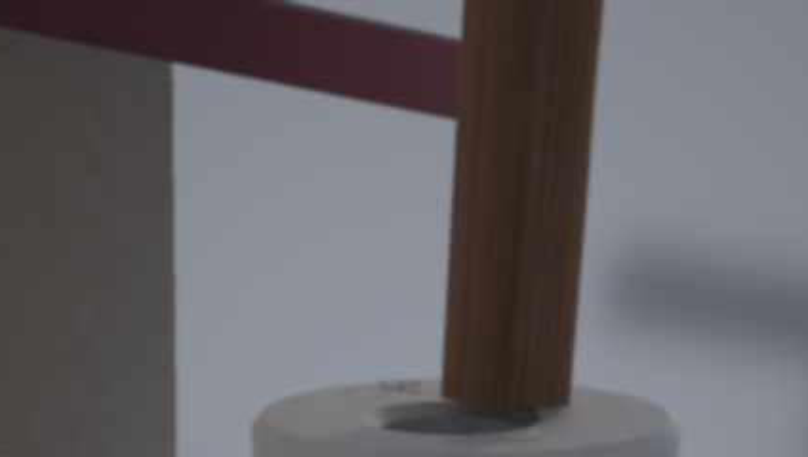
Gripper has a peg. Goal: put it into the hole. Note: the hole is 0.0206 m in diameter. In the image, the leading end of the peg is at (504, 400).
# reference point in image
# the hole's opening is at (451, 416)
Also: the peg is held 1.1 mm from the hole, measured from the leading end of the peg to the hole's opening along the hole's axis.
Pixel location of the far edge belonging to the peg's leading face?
(502, 395)

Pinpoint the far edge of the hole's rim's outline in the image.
(453, 403)

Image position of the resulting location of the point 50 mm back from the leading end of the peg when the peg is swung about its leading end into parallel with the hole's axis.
(514, 22)

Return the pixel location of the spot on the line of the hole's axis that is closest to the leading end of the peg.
(451, 408)

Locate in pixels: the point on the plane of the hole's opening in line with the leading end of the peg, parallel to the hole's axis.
(504, 407)

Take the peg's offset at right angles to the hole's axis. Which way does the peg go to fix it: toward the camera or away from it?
Toward the camera, 7.3 mm.

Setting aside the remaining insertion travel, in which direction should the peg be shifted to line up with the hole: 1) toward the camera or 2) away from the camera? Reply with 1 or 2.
1

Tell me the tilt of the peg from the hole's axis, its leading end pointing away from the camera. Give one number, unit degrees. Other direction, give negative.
-5

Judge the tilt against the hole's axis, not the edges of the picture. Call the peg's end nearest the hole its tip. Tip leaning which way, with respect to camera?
Toward the camera.

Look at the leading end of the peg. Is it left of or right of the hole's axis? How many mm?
right, 7.5 mm

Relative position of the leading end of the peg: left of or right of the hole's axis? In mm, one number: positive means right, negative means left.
7.5

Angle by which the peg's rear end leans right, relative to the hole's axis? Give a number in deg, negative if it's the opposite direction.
3
